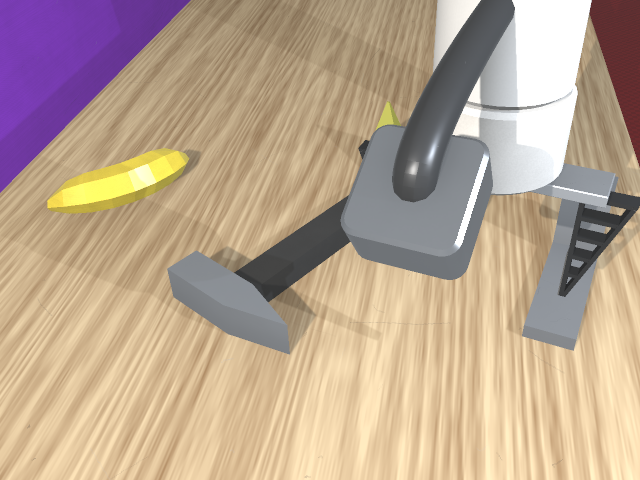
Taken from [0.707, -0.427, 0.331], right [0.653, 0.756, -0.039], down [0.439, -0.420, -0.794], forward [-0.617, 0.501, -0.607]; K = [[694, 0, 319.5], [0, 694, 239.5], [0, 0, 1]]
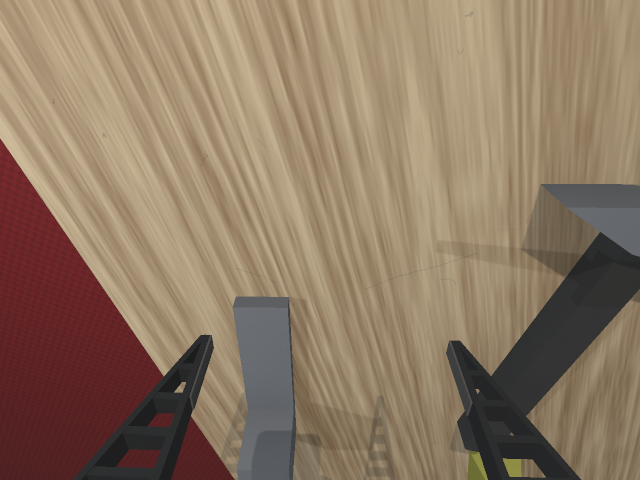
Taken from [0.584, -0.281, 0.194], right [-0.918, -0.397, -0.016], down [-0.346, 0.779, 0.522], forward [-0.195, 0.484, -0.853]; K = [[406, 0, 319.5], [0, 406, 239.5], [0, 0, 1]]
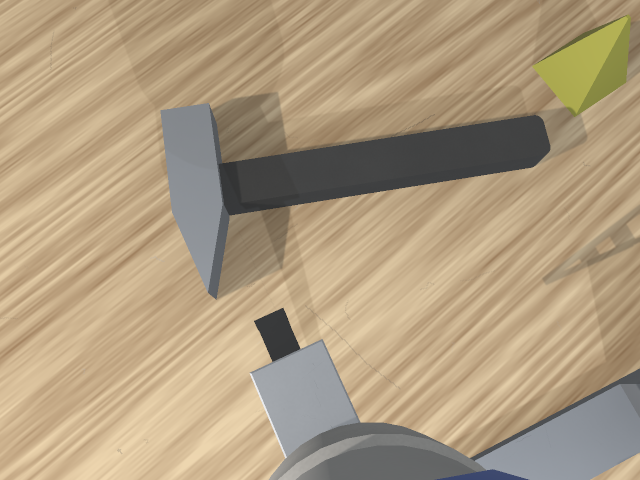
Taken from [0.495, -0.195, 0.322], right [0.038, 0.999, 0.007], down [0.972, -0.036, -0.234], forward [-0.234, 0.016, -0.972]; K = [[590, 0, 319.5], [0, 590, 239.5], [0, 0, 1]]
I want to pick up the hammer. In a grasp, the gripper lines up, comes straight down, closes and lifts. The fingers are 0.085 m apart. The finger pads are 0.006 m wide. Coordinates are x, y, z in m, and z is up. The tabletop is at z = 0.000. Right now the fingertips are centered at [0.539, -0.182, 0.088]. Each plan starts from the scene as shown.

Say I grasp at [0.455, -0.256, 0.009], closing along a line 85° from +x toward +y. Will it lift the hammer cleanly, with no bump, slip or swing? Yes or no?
No

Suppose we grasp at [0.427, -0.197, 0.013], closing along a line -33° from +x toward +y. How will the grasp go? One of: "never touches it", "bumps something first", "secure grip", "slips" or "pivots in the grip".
bumps something first
